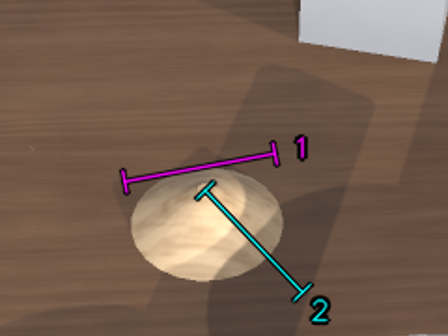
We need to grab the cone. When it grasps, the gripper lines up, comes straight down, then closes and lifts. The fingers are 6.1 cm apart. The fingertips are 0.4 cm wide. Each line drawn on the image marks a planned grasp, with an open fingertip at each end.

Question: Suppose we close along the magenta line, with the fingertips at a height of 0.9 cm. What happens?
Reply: The fingers miss it, and close on air.
